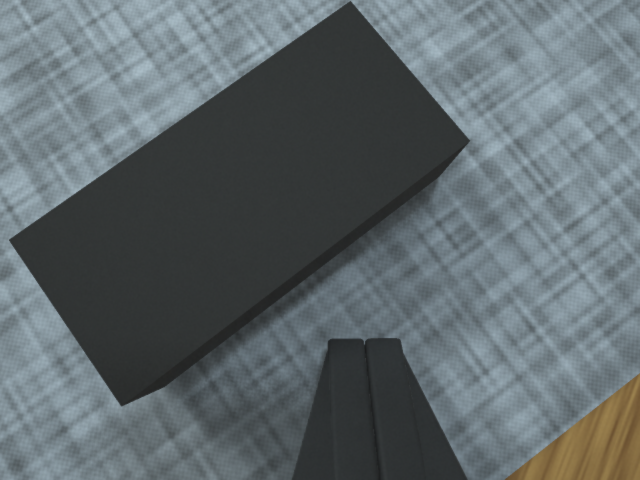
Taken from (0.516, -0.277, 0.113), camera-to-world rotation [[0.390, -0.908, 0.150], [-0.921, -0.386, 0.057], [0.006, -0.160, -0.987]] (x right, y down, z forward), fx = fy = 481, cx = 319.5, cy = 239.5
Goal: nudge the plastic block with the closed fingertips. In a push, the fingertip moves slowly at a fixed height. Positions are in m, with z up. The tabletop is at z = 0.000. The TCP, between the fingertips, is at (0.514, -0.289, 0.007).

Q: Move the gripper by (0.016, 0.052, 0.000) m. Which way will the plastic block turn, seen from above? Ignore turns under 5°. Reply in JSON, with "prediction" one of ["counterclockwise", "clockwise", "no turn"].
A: {"prediction": "clockwise"}

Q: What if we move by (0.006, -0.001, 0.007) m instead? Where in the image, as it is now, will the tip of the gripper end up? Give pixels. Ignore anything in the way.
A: (382, 329)

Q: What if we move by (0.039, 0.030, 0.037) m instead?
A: (302, 57)
